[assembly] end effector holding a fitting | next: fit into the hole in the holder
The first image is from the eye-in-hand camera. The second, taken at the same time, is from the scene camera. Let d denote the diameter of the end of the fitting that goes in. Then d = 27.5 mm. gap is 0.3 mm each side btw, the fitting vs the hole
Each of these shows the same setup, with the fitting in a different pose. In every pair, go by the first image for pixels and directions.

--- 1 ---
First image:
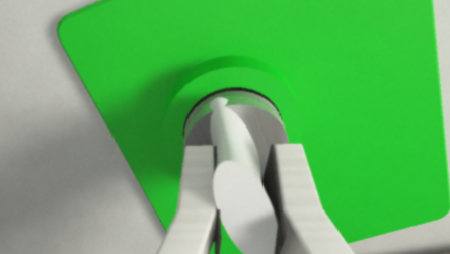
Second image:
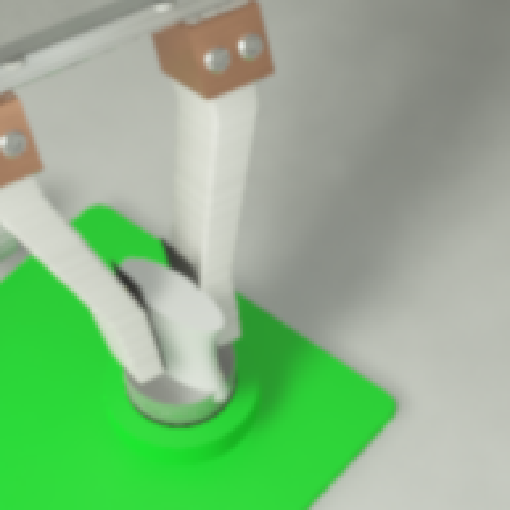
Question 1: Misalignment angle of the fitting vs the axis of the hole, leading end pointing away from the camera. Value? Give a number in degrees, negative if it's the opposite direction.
0.0

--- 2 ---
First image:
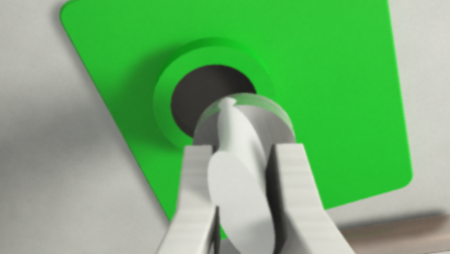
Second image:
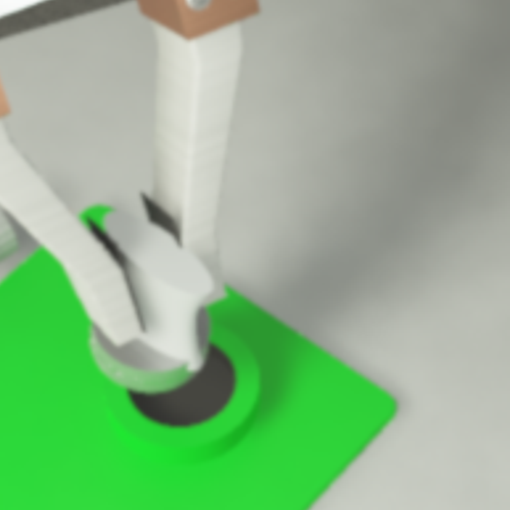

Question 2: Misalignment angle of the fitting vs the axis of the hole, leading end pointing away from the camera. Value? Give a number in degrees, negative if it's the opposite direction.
5.1
